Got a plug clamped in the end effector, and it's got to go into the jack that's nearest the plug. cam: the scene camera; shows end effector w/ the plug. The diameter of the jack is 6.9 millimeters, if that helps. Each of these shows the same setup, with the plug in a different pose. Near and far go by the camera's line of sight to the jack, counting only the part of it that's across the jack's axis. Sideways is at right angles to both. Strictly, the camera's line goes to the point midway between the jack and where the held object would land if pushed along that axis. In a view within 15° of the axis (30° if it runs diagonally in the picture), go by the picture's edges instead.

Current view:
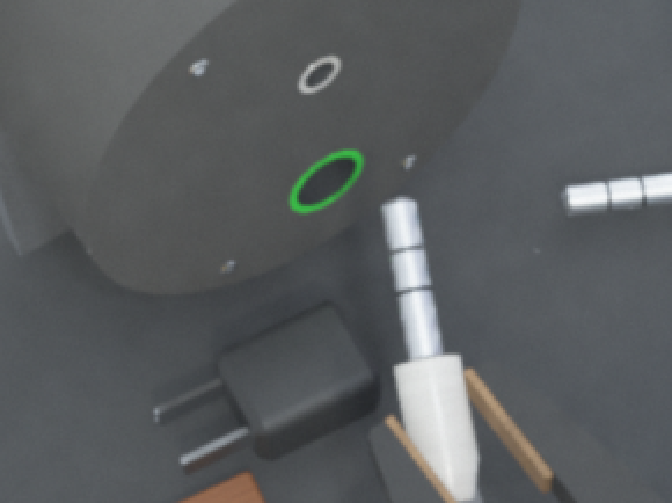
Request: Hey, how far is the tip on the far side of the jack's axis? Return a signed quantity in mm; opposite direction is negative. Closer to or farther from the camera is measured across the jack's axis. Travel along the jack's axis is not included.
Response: -4.0
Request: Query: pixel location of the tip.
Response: (397, 200)
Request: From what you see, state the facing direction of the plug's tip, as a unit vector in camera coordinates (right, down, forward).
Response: [-0.17, -0.98, 0.14]

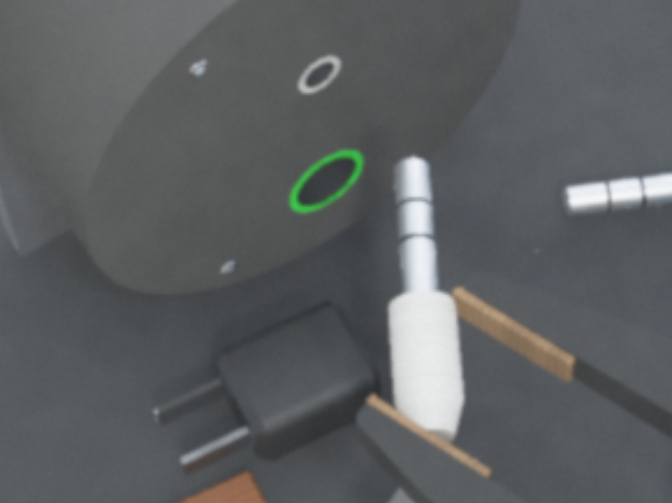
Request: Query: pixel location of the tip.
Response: (410, 163)
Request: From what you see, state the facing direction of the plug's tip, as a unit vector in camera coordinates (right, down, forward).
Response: [-0.04, -0.88, 0.47]

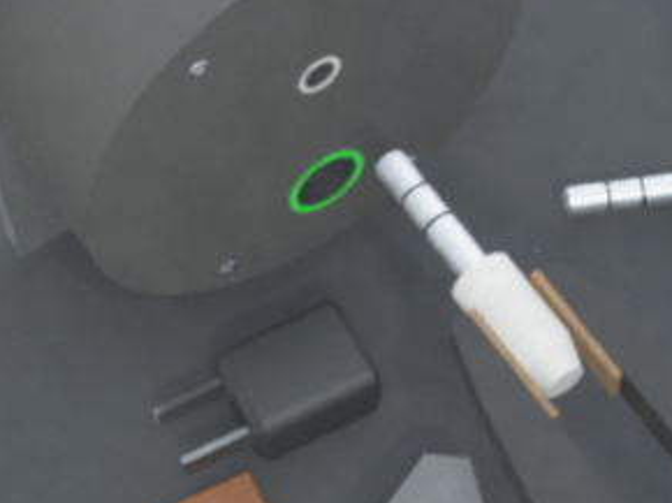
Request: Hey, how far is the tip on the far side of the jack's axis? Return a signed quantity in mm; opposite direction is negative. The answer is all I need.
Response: 0.0
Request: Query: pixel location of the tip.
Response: (386, 159)
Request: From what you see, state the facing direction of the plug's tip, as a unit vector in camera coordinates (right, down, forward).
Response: [-0.54, -0.72, 0.43]
